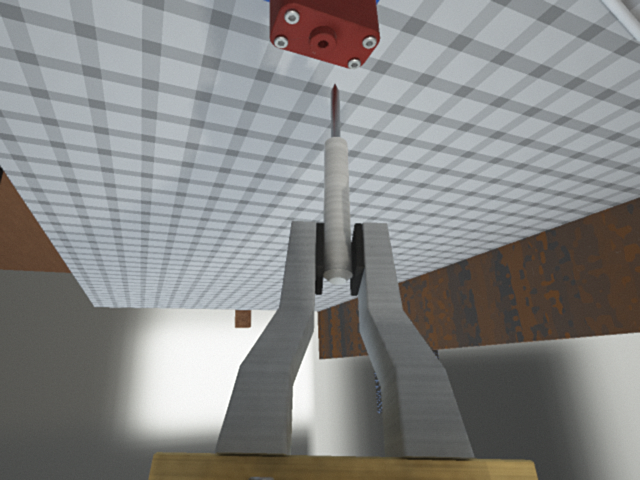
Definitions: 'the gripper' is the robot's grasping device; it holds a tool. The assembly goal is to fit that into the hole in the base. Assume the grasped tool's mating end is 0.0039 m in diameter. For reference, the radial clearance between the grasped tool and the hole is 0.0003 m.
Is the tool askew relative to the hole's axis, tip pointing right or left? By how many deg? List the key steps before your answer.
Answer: Tip at (334, 84)
50 mm back along its center line: (336, 167)
If it were straight, that would be at (341, 184)
The difference has a component of 4.5 px left
At about 2.54 px/mm, that's 4.5 / 2.54 = 1.8 mm
Its back end leans asin(1.8 / 50) = 2° that way, so its tip points right
Final answer: 2° right
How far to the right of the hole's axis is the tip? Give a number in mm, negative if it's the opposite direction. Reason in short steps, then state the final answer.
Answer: Tip at (334, 84), hole at (323, 44)
Gap along the axis ≈ 16.2 mm
Pushed straight in, it lands at (333, 55)
Its miss has a component of 9.3 px right
Scale that way ≈ 2.2 px/mm
Offset = 9.3 / 2.2 = 4.2 mm
Final answer: 4.2
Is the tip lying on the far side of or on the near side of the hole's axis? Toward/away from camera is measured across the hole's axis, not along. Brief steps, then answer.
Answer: Tip at (334, 84), hole at (323, 44)
Gap along the axis ≈ 16.2 mm
Pushed straight in, it lands at (333, 55)
Its miss has a component of 11.3 px to the far side
Scale that way ≈ 1.67 px/mm
Offset = 11.3 / 1.67 = 6.8 mm
Final answer: far side
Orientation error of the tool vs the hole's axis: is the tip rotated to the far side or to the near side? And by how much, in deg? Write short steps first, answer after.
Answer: Tip at (334, 84)
50 mm back along its center line: (336, 167)
If it were straight, that would be at (341, 184)
The difference has a component of 13.7 px to the near side
At about 1.16 px/mm, that's 13.7 / 1.16 = 11.8 mm
Its back end leans asin(11.8 / 50) = 14° that way, so its tip points to the far side
Final answer: 14° to the far side
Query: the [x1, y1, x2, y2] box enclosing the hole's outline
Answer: [318, 40, 328, 48]
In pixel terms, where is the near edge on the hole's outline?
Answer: (322, 41)
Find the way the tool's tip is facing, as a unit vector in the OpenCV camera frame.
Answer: [0.02, -0.84, 0.54]
